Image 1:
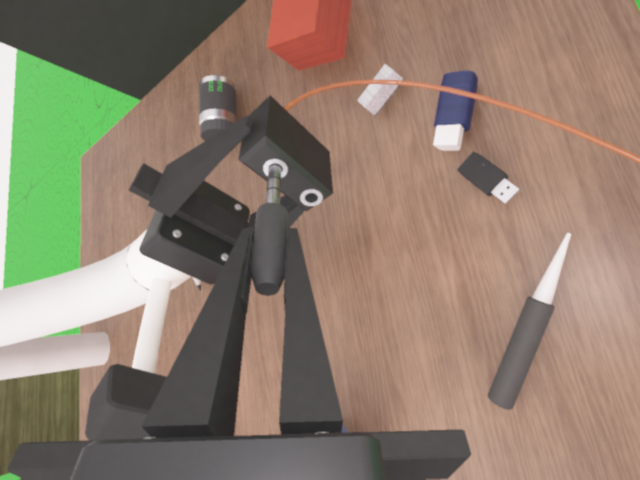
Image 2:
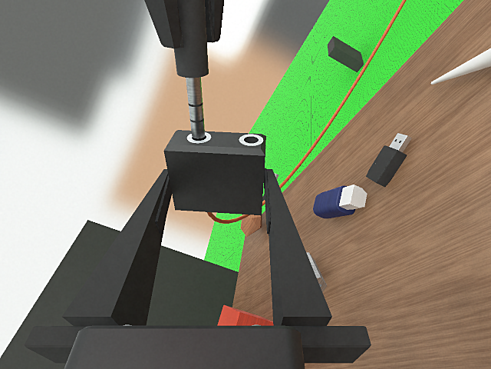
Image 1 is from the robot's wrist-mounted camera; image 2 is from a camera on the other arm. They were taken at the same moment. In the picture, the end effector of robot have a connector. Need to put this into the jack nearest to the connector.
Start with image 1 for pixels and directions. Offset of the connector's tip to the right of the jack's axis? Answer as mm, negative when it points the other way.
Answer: -0.3
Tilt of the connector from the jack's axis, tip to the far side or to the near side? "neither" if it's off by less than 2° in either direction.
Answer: neither
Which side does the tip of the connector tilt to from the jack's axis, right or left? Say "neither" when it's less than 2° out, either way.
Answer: neither
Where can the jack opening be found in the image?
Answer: (275, 169)
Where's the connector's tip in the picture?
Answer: (274, 169)
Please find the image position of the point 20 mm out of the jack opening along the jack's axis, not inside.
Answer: (273, 197)
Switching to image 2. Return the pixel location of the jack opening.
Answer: (199, 137)
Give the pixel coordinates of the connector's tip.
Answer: (198, 137)
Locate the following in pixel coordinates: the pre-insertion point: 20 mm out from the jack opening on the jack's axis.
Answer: (195, 96)
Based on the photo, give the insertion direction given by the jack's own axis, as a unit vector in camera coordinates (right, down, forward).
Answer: [-0.01, 0.79, 0.61]
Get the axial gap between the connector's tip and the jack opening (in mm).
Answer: 0.2
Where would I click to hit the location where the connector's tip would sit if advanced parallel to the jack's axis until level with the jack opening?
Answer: (198, 137)
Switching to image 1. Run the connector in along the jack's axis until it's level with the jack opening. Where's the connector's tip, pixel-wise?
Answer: (274, 169)
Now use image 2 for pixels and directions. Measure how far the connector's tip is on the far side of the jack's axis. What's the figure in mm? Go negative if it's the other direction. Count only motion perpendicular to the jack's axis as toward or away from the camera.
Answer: -0.1
